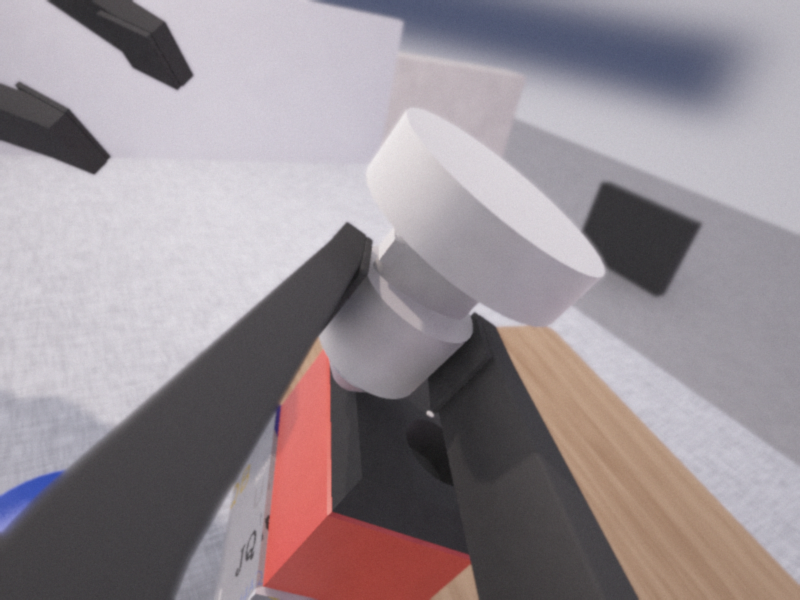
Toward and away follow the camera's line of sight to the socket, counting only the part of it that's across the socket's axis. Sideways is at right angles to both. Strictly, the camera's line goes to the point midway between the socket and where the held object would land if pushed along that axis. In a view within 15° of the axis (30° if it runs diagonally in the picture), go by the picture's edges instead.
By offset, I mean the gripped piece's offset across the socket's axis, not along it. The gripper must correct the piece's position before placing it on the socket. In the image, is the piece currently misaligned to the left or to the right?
To the left
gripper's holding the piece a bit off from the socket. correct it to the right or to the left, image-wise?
to the right
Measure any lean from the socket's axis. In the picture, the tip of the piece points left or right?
left
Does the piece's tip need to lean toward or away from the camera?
It needs to lean toward the camera.
